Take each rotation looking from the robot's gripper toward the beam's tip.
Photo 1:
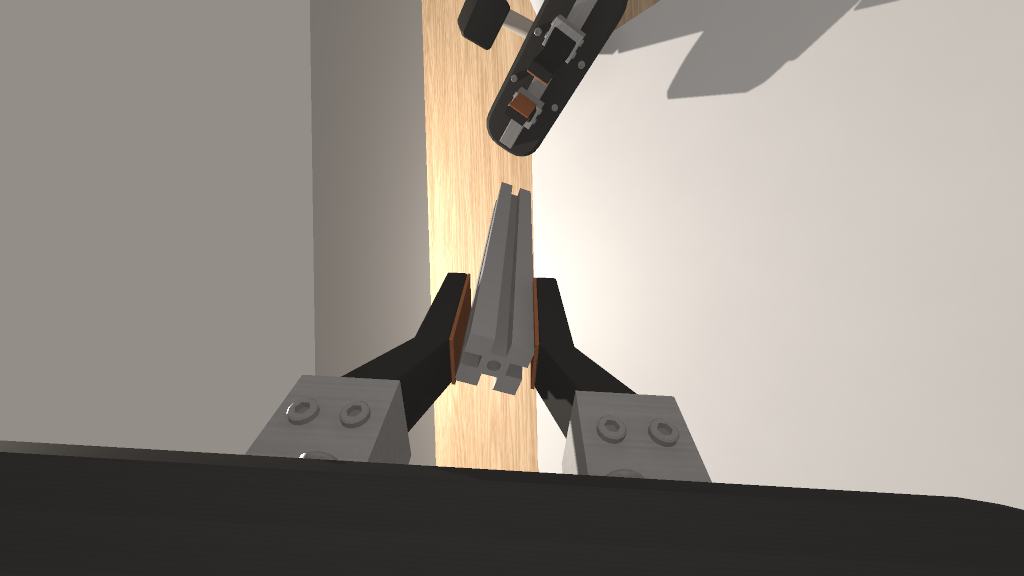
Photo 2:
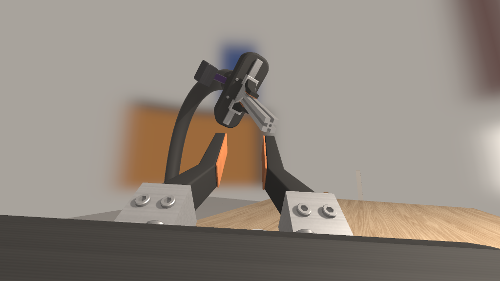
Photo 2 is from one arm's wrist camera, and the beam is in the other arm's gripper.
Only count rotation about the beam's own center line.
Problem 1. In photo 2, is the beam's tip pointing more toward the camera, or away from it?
toward

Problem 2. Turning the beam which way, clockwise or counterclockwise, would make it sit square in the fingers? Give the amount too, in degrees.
15° counterclockwise
